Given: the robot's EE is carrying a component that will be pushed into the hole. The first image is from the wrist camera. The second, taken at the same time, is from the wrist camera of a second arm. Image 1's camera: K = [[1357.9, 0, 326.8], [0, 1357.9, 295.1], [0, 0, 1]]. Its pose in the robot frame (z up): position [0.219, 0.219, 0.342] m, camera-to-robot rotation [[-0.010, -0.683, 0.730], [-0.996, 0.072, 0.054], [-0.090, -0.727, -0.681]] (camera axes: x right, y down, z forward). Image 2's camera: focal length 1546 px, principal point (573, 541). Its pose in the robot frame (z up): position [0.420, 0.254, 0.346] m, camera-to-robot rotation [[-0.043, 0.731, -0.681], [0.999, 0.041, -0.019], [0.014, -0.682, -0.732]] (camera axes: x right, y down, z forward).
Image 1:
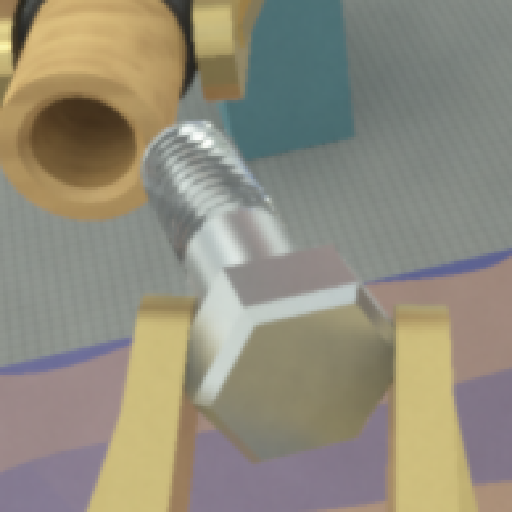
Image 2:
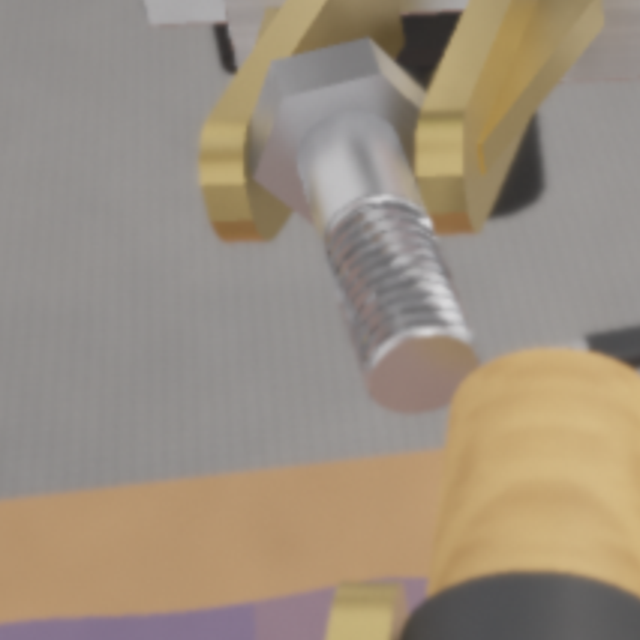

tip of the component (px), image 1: (188, 164)
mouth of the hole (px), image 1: (81, 149)
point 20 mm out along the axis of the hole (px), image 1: (49, 267)
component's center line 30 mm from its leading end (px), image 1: (284, 341)
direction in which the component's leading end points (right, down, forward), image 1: [-0.34, -0.55, 0.77]
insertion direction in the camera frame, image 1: [0.00, -0.61, 0.79]
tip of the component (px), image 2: (424, 374)
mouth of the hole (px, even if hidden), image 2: (558, 425)
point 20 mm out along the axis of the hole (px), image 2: (570, 254)
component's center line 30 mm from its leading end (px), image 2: (346, 149)
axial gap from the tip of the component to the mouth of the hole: 0.47 cm
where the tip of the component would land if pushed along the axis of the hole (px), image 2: (418, 417)
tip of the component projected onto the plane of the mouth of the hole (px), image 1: (191, 139)
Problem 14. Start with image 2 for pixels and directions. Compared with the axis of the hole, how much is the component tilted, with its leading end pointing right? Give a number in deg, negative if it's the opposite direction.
19.6
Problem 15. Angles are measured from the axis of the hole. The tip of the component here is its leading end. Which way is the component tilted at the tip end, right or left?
Right
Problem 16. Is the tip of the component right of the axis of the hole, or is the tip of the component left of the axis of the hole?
left
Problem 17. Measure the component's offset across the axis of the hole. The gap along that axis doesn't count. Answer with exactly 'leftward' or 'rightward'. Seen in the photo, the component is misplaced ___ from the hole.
leftward
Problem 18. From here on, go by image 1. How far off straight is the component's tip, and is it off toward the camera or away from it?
7.1°, away from the camera
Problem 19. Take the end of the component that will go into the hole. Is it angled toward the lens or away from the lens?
Away from the lens
